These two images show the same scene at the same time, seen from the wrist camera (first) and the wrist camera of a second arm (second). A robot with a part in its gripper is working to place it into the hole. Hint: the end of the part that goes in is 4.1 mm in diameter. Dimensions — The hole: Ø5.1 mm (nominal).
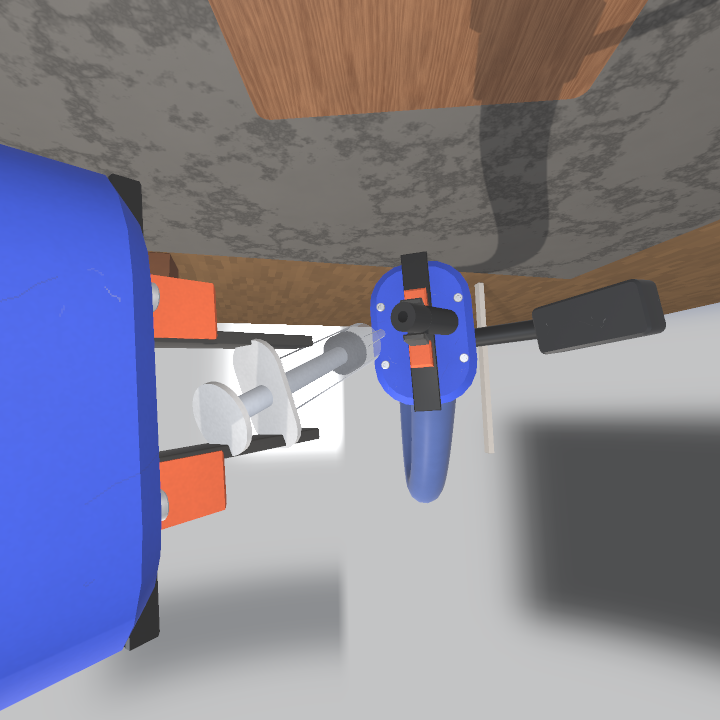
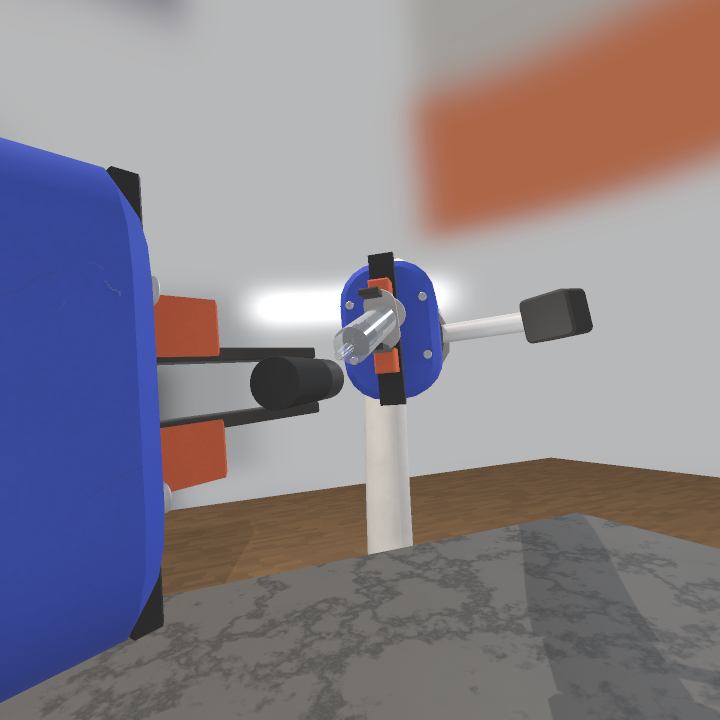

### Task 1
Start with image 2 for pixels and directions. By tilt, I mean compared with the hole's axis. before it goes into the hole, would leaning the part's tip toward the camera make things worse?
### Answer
no

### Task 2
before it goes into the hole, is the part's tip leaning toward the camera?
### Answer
no

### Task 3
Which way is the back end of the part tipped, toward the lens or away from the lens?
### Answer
Toward the lens

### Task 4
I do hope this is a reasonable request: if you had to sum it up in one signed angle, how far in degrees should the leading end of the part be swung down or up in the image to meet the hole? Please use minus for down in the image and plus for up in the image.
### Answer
+19°

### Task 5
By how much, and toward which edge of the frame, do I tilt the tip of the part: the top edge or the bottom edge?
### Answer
19° toward the top edge

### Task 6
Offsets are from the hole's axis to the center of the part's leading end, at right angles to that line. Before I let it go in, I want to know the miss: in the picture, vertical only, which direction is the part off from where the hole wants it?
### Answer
Up

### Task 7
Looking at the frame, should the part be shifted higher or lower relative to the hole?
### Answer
Lower

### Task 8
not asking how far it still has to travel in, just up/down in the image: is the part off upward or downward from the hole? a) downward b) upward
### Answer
b
